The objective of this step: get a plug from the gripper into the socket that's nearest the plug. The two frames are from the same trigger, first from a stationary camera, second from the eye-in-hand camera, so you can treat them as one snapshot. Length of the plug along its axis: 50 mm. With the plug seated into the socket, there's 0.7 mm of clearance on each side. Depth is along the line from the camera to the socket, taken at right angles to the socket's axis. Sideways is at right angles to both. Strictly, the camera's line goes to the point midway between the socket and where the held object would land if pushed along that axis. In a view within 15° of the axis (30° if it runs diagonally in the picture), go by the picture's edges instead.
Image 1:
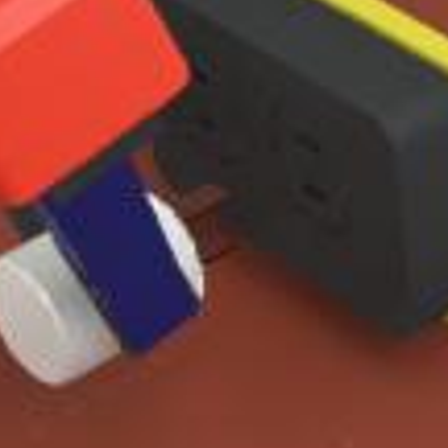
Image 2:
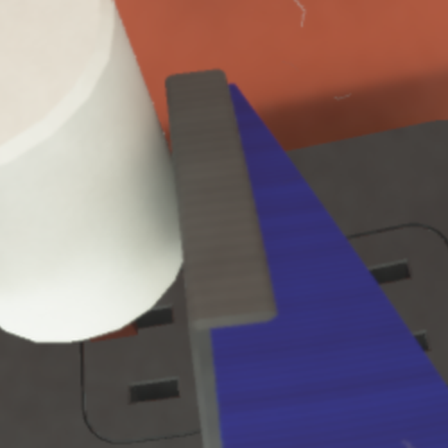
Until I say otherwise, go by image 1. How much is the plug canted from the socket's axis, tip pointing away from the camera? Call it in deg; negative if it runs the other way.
+1
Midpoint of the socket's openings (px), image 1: [309, 169]
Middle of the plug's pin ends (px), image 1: [225, 215]
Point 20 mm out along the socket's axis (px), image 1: [235, 209]
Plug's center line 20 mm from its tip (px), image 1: [147, 257]
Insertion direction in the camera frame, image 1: [0.68, -0.38, 0.63]
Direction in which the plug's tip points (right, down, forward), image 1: [0.67, -0.38, 0.64]
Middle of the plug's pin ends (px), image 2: [112, 291]
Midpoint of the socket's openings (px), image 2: [151, 353]
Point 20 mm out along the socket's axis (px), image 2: [118, 299]
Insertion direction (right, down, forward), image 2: [0.26, 0.61, 0.75]
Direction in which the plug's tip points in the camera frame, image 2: [0.27, 0.60, 0.75]
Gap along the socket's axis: 23 mm
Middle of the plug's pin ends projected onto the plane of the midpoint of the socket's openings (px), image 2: [150, 354]
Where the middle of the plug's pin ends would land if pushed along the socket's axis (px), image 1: [310, 168]
